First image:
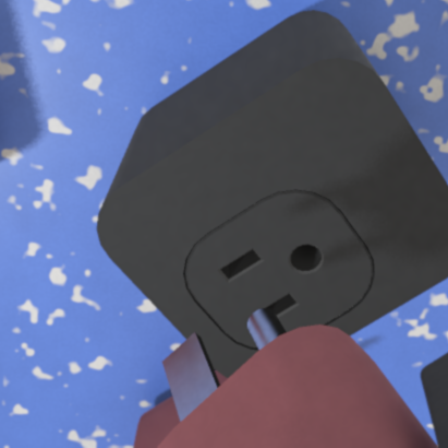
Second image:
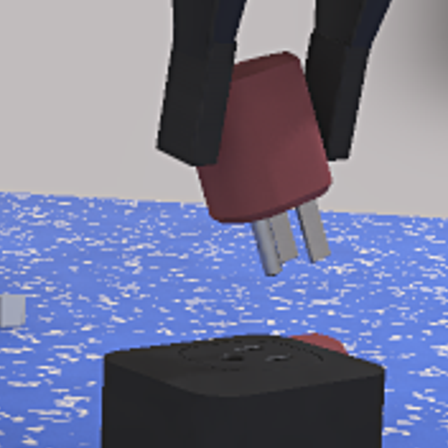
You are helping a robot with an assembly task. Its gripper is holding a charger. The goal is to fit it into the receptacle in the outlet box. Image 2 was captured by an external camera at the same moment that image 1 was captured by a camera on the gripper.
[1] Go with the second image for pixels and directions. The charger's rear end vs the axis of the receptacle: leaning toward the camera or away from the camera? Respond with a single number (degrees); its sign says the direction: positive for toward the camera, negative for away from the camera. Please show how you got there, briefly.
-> If it were straight, the charger would be seen about 81° from end-on
It's seen about 79° from end-on
Its rear end leans 81 - 79 = 2° toward the camera, so its tip points away from the camera
Final answer: 2
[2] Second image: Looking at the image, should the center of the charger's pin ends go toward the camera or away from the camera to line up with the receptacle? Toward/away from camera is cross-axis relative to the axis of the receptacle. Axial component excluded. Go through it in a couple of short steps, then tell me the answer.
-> The second image: tip at (290, 266), receptacle at (250, 355)
The first image: tip at (232, 345), receptacle at (281, 274)
Let g be the gap along the axis, d the offset away from the second image's camera, and s the offset to the right in the second image
s ≈ 9.3 mm
In the second image it looks 23.0 mm out along the axis: 0.98 g + 0.22 d = 23.0
In the first image it looks 9.8 mm out along the axis: 0.57 g + 0.81 d - 0.15 s = 9.8
Solving: g = 24.2 mm, d = -3.2 mm
Final answer: away
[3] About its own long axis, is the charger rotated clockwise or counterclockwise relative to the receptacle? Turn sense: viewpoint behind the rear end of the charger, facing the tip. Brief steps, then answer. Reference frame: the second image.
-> Across its tip, its midline runs from (267, 277) to (312, 256)
Matched to the receptacle, that would run from (266, 277) to (313, 256)
So it's rolled about 2° counterclockwise
Final answer: counterclockwise
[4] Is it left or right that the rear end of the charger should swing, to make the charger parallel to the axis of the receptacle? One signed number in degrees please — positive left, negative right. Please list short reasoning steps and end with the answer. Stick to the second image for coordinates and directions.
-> Tip at (290, 266)
50 mm back along its center line: (238, 78)
If it were straight, that would be at (299, 71)
The difference has a component of 60.9 px left
At about 3.95 px/mm, that's 60.9 / 3.95 = 15.4 mm
Its rear end leans asin(15.4 / 50) = 18° that way, so its tip points right
Final answer: -18
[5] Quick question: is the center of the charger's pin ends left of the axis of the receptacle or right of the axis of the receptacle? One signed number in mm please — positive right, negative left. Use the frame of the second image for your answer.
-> 9.3
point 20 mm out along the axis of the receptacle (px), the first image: (287, 344)
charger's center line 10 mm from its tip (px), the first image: (252, 389)
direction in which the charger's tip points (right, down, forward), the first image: [-0.42, -0.33, 0.85]
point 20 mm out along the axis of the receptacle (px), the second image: (254, 279)
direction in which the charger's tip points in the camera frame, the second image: [0.27, 0.95, 0.15]
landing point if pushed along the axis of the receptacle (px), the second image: (286, 359)
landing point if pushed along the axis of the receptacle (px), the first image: (234, 257)
